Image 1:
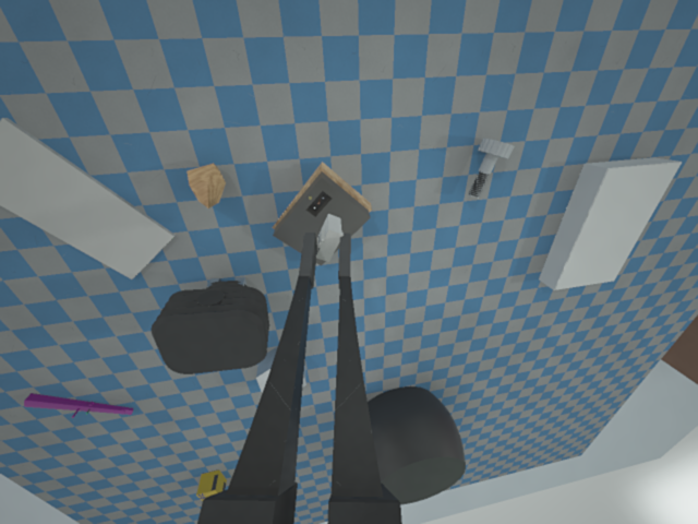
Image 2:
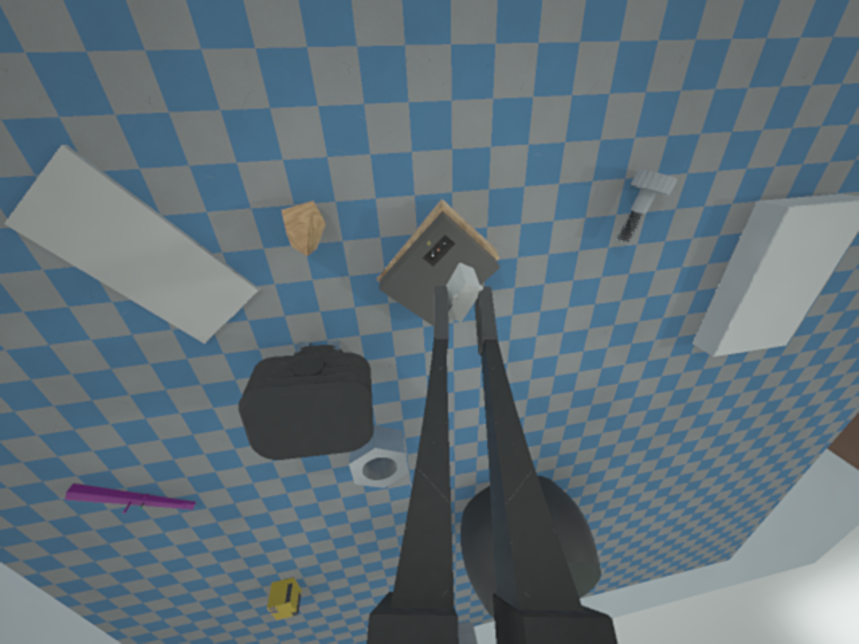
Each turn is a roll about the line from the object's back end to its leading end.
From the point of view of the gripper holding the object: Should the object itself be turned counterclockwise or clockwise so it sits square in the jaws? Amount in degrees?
Counterclockwise, 24°

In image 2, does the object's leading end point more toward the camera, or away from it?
Away

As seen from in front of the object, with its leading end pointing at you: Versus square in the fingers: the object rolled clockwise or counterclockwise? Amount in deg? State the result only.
Counterclockwise, 24°

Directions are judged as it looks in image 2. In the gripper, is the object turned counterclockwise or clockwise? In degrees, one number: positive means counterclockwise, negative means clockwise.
-24
